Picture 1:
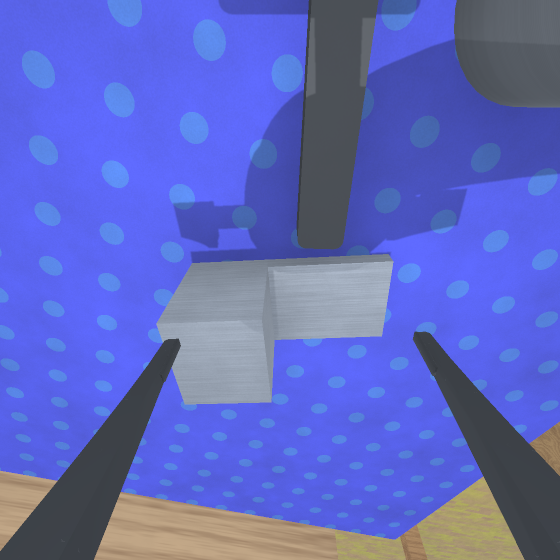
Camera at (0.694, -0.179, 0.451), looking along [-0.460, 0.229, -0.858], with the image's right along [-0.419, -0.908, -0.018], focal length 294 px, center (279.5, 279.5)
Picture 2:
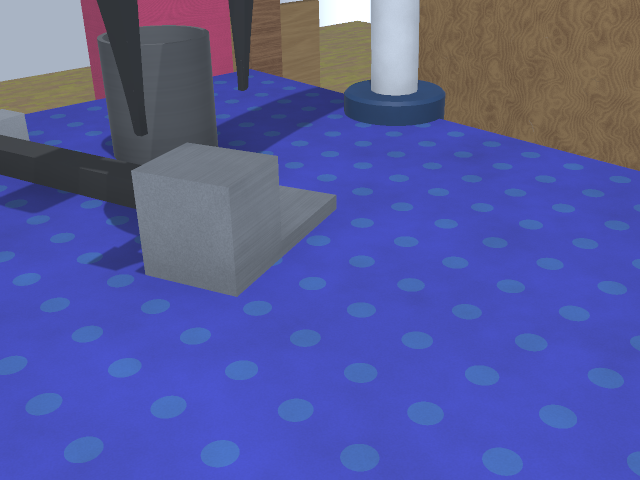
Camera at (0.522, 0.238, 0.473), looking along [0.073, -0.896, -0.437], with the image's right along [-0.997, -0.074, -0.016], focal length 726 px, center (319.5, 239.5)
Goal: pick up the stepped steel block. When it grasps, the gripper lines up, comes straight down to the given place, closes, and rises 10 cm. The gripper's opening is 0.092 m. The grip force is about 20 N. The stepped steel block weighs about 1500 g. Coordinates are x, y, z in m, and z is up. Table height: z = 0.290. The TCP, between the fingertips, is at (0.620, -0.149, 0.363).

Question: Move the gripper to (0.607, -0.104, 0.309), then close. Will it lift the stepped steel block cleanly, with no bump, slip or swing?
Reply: Yes.

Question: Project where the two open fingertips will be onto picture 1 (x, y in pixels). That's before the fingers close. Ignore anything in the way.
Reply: (157, 318) and (308, 314)

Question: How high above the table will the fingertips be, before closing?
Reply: 0.019 m
